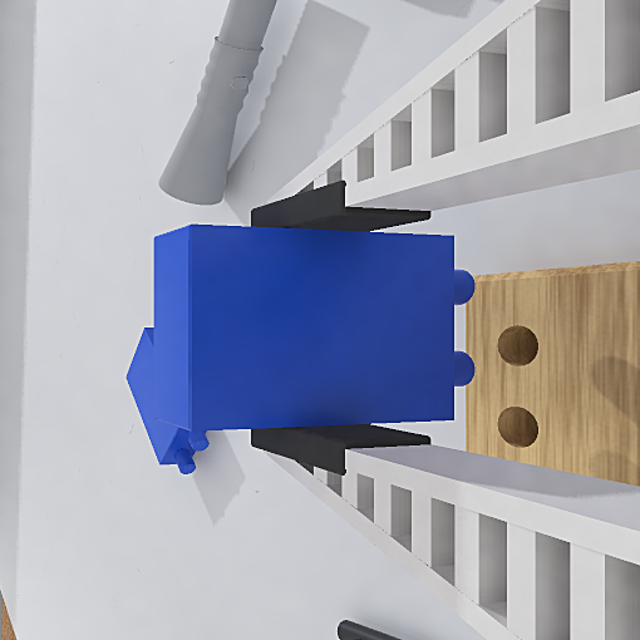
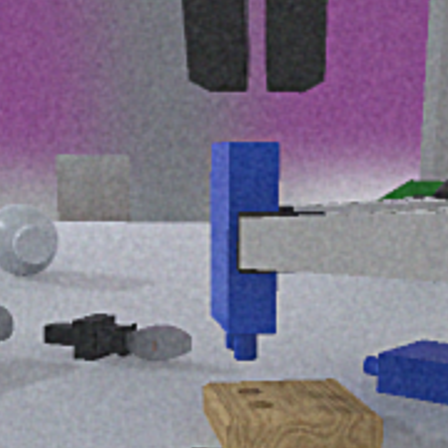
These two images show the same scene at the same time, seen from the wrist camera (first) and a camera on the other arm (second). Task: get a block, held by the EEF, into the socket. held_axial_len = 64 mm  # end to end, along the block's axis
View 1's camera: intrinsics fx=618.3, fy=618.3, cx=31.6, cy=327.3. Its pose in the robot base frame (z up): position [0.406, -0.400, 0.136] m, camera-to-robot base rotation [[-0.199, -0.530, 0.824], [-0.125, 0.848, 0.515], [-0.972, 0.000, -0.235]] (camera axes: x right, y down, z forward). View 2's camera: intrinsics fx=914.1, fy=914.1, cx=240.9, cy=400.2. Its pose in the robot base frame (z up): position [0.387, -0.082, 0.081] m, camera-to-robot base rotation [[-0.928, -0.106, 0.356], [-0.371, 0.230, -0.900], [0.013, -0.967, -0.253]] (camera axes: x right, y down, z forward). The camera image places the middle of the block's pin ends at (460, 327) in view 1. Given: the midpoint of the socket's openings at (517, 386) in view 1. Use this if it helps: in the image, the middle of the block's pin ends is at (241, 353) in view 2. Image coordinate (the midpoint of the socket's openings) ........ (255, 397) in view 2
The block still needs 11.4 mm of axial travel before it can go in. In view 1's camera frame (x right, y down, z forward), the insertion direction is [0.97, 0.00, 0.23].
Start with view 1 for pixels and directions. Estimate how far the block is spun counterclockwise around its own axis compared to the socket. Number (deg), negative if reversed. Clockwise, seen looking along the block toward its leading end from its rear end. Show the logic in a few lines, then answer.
Across its leading end, its midline runs from (460, 385) to (460, 270)
Matched to the socket, that would run from (460, 385) to (460, 270)
So it's rolled about 0°
=> 0

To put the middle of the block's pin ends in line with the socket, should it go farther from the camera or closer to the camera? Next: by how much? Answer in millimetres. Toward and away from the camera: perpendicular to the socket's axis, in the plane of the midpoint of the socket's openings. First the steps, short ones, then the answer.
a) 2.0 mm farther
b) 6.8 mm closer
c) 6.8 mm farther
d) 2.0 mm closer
View 1: leading end at (460, 327), socket at (517, 386)
View 2: leading end at (241, 353), socket at (255, 397)
Let g be the gap along the axis, d the offset away from view 1's camera, and s the offset downward in view 1
s ≈ -12.0 mm
In view 1 it looks 8.0 mm out along the axis: 0.62 g + 0.78 d + 0.05 s = 8.0
In view 2 it looks 13.8 mm out along the axis: 0.97 g - 0.06 d - 0.24 s = 13.8
Solving: g = 11.4 mm, d = 2.0 mm
=> d

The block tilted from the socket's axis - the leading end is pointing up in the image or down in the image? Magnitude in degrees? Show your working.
Leading end at (460, 327)
50 mm back along its center line: (241, 327)
If it were straight, that would be at (241, 327)
The difference has a component of 0.1 px up in the image
At about 5.41 px/mm, that's 0.1 / 5.41 = 0.0 mm
Its rear end leans asin(0.0 / 50) = 0° that way
=> 0°
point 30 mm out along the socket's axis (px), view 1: (394, 389)
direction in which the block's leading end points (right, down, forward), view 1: [0.97, 0.00, 0.23]
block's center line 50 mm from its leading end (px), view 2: (243, 192)
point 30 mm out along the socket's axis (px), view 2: (257, 300)
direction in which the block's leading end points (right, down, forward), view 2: [-0.01, 0.97, 0.25]
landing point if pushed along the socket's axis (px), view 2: (240, 388)
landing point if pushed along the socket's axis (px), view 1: (505, 327)
